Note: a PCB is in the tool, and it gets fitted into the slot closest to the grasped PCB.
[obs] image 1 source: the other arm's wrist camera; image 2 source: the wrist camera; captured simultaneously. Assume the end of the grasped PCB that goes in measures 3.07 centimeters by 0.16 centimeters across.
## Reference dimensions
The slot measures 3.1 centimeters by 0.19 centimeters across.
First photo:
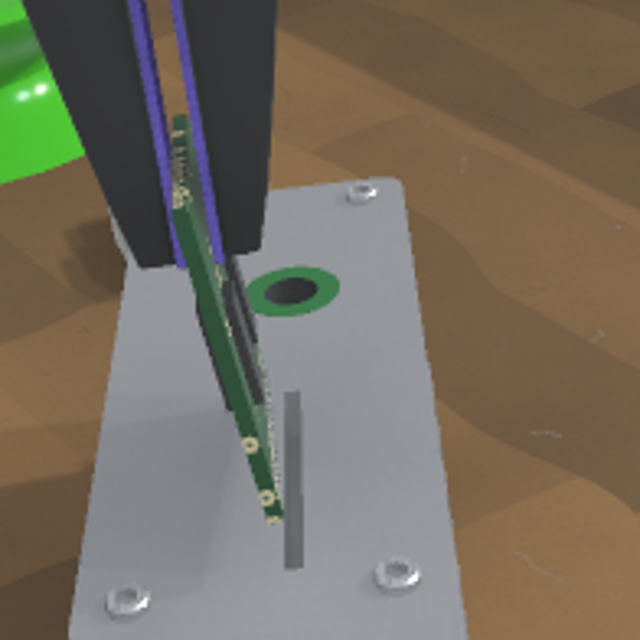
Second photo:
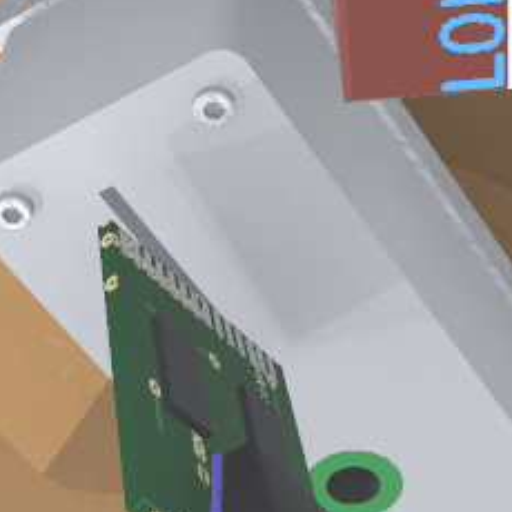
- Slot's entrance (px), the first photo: (293, 473)
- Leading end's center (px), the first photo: (269, 448)
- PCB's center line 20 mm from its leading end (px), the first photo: (214, 272)
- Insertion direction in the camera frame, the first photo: [0.14, 0.87, 0.47]
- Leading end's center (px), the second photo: (194, 299)
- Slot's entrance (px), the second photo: (184, 284)
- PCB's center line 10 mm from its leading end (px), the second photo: (208, 374)
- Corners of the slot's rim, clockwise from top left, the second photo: (98, 193), (112, 185), (264, 367), (250, 374)
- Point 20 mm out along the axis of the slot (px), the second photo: (175, 437)
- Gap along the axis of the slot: 4.0 mm
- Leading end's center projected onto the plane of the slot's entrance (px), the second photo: (195, 272)
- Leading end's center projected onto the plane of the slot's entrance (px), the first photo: (274, 480)
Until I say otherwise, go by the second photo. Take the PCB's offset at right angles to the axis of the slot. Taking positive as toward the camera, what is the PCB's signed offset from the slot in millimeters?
+1.8 mm
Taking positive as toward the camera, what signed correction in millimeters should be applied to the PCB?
-1.8 mm
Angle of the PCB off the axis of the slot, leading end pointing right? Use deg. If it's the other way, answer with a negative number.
-10
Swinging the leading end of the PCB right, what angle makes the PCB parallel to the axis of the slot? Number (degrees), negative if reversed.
10
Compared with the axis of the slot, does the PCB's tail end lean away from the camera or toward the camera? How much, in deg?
Away, 1 deg
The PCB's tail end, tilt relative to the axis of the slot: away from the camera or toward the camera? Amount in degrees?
Away, 1 deg
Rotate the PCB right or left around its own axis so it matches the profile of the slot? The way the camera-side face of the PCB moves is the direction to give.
Right
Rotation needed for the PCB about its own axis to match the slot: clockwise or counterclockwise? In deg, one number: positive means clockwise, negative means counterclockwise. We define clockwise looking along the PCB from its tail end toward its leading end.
5
